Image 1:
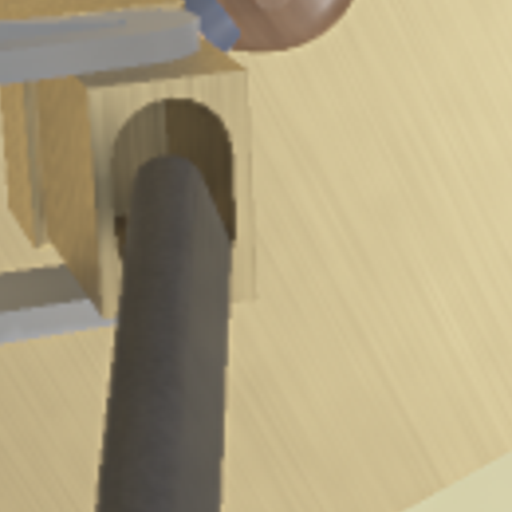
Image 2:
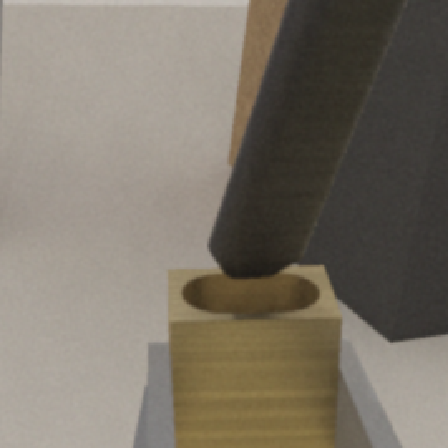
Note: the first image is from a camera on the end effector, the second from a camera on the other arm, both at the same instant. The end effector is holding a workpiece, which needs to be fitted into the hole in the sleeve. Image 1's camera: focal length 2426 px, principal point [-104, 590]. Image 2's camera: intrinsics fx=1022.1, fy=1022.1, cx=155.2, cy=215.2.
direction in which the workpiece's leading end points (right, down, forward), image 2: [-0.22, 0.77, 0.60]
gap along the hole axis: 4 mm

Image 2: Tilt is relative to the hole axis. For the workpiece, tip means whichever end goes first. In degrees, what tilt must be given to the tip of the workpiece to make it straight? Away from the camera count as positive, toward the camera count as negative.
-14°
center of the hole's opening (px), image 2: [250, 292]
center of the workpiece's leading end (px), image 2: [248, 268]

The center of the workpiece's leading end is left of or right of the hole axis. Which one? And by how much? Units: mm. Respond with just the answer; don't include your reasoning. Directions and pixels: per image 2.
0 mm
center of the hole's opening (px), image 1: [174, 196]

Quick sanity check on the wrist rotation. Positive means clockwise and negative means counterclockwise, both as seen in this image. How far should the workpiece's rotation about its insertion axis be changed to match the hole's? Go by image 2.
20°

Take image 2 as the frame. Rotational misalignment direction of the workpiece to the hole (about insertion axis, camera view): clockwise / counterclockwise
counterclockwise
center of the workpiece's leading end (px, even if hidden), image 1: [183, 201]
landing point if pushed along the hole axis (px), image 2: [248, 291]
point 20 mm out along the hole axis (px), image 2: [253, 167]
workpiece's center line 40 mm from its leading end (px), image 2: [334, 34]
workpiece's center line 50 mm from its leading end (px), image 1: [162, 469]
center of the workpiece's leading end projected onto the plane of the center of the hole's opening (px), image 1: [175, 193]
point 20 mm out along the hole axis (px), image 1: [217, 242]
